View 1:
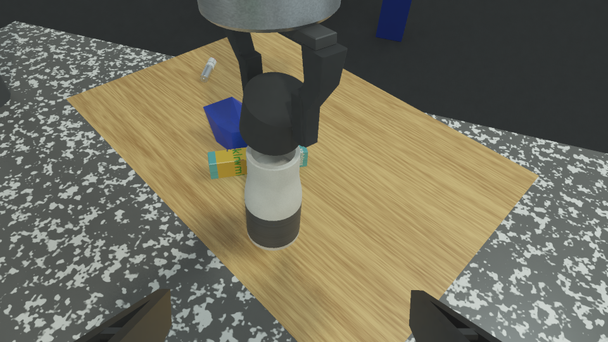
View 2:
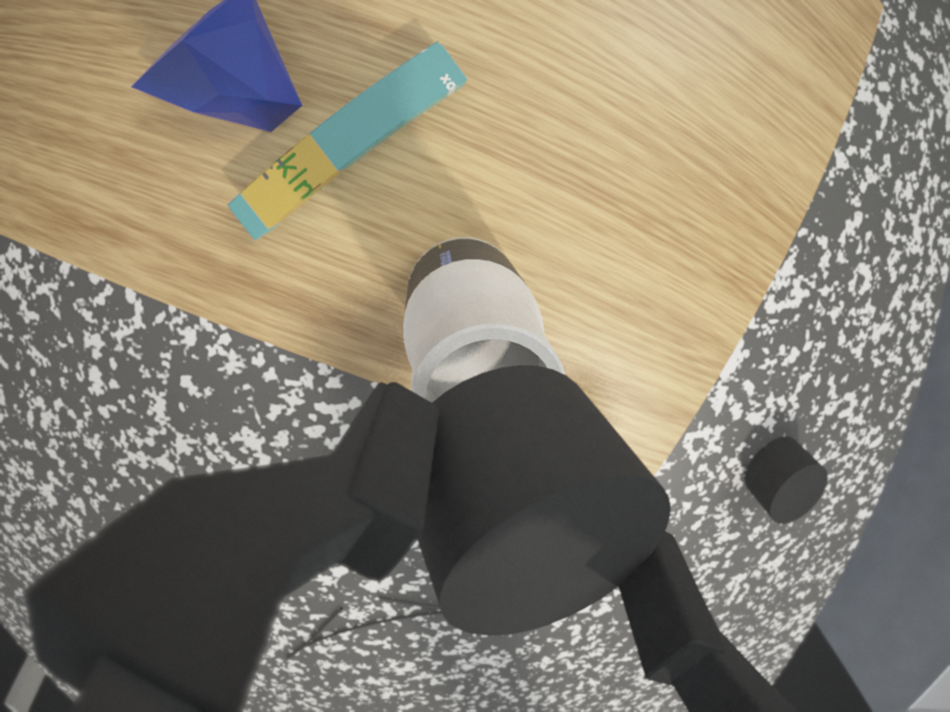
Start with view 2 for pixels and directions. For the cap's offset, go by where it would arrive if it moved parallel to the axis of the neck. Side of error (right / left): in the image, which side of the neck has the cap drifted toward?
Left

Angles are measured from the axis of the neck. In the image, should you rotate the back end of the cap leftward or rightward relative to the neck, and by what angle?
Leftward, 11°

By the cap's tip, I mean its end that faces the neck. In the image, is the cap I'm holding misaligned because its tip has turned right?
No

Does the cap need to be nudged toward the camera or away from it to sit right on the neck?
Toward it

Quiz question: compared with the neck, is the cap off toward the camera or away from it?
Away from it

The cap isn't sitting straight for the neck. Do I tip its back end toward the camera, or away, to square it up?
Toward

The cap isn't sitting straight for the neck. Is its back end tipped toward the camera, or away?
Away
